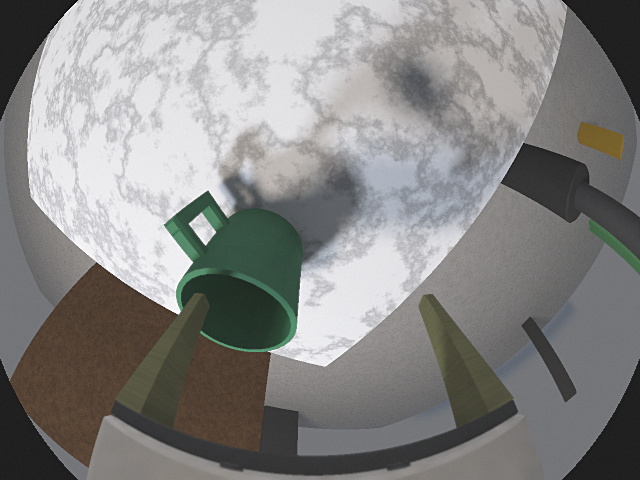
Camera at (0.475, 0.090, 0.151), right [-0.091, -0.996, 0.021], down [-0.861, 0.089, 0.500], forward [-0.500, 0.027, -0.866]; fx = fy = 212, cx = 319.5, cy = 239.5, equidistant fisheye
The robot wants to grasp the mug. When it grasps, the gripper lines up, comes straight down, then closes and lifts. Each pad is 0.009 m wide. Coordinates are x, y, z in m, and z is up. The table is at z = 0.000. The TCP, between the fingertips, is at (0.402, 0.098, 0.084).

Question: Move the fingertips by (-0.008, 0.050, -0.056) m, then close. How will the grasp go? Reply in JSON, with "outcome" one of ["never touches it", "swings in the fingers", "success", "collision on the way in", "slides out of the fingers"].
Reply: {"outcome": "success"}

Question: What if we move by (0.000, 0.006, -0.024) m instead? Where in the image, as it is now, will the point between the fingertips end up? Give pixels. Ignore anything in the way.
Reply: (303, 273)

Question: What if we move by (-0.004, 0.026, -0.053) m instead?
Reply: (276, 253)

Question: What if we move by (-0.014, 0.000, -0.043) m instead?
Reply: (316, 271)

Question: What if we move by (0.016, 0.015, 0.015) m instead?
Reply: (269, 309)
